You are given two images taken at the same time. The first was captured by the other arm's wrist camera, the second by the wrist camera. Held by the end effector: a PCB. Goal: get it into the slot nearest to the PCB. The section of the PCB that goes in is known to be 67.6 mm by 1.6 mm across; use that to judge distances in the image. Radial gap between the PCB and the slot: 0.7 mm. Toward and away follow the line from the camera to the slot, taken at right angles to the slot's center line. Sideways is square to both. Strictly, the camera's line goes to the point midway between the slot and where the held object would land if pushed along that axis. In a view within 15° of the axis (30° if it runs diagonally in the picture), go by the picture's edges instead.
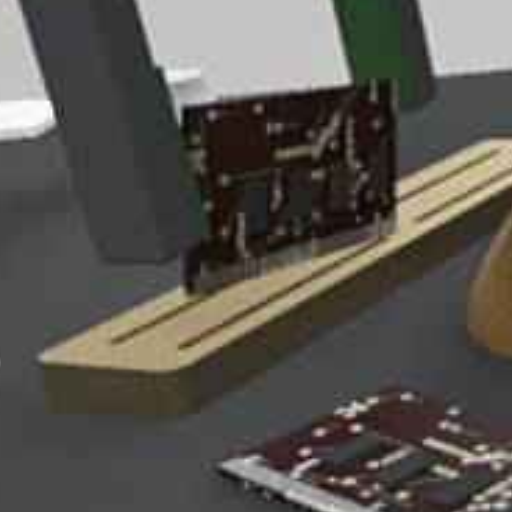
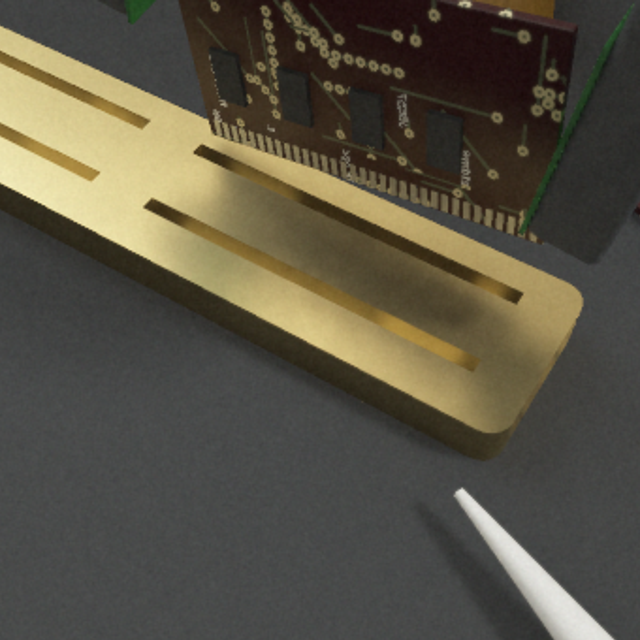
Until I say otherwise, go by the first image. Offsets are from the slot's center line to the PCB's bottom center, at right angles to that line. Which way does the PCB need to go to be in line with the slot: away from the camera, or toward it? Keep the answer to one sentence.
It needs to go away from the camera.
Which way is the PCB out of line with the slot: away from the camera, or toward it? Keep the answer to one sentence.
It is out of line toward the camera.
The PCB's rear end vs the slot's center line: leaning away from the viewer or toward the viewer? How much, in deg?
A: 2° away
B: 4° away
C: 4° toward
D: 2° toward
B
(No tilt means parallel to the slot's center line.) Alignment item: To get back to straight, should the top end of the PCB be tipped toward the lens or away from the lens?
The top end should be tipped 4° toward the lens.
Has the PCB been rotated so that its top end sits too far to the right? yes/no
yes
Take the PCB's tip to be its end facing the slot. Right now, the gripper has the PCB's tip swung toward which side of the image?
Left
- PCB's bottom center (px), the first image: x=302, y=262
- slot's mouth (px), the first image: x=294, y=287
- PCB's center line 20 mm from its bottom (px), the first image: x=301, y=170
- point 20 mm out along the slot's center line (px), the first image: x=282, y=199
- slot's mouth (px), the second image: x=349, y=219
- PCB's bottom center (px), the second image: x=365, y=183
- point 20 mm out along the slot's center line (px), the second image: x=350, y=134
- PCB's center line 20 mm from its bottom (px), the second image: x=357, y=82
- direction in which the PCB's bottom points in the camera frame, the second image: [0.13, 0.53, 0.84]
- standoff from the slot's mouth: 6.3 mm
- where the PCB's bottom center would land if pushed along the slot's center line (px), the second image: x=364, y=207
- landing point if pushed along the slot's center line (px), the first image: x=305, y=289
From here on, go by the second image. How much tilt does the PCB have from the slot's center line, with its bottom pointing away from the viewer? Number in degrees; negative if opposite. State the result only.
-6
